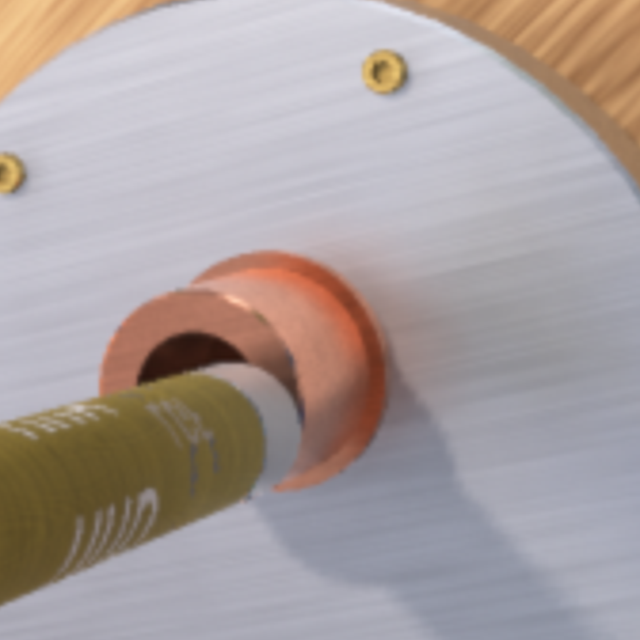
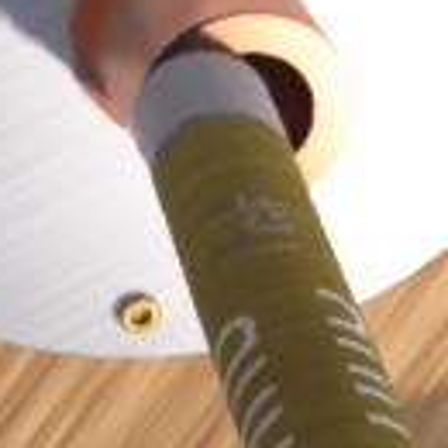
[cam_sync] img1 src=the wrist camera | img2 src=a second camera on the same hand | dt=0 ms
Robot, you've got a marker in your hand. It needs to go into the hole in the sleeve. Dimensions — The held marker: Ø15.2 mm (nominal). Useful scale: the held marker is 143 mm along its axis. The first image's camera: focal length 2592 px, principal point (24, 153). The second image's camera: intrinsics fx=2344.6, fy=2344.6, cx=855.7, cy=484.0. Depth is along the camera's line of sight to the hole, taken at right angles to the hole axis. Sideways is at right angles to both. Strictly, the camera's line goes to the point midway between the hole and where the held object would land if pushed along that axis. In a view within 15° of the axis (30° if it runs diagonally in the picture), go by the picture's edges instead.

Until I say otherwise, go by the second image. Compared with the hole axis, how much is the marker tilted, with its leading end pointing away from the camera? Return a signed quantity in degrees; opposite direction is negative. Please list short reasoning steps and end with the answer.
If it were straight, the marker would be seen about 29° from end-on
It's seen about 32° from end-on
Its back end leans 32 - 29 = 3° further from the camera, so its leading end points nearer to the camera
Final answer: -3
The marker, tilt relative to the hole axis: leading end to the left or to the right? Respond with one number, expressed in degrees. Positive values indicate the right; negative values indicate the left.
6
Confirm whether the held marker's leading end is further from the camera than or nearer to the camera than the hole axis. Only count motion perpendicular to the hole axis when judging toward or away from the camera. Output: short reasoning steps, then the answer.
The second image: leading end at (200, 107), hole at (248, 115)
The first image: leading end at (238, 429), hole at (198, 399)
Let g be the gap along the axis, d the offset away from the second image's camera, and s the offset to the right in the second image
s ≈ -4.1 mm
In the second image it looks -3.4 mm out along the axis: 0.5 g + 0.87 d + 0.01 s = -3.4
In the first image it looks 4.7 mm across the axis (down is positive): -1.0 d - 0.09 s = 4.7
Solving: g = 0.8 mm, d = -4.3 mm
Final answer: Nearer
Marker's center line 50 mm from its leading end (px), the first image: (74, 486)
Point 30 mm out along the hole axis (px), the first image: (82, 444)
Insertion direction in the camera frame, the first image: [0.46, -0.07, 0.89]
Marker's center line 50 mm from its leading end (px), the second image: (299, 368)
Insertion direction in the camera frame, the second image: [-0.46, -0.55, 0.70]
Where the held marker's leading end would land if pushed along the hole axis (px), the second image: (198, 104)
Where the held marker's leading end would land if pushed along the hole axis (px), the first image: (241, 428)
